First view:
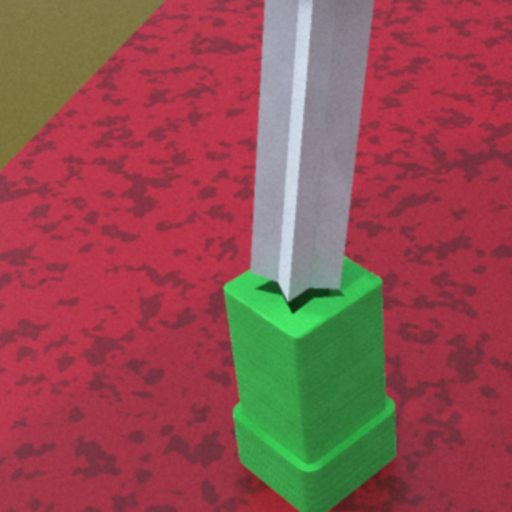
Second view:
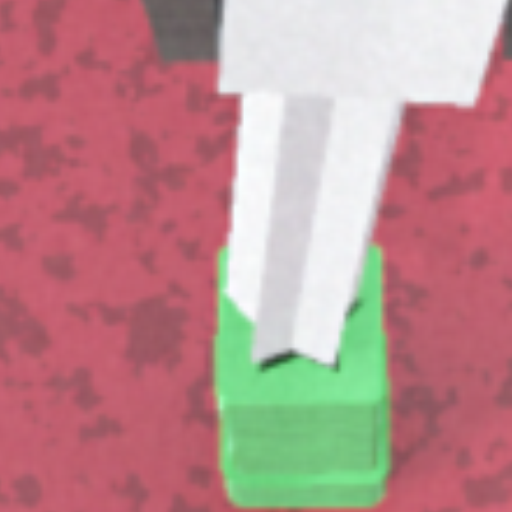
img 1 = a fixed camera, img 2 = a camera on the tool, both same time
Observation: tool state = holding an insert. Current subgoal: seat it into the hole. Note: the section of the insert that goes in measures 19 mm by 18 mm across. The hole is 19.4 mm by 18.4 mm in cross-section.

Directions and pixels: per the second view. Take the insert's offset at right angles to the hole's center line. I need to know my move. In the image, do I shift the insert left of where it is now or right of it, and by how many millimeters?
Right of it, 1 mm
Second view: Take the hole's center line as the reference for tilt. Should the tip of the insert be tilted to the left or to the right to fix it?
The tip should be tilted to the right.
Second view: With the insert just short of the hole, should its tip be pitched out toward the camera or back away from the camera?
Back away from the camera
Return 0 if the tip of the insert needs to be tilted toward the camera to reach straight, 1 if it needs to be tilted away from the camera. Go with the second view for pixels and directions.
1
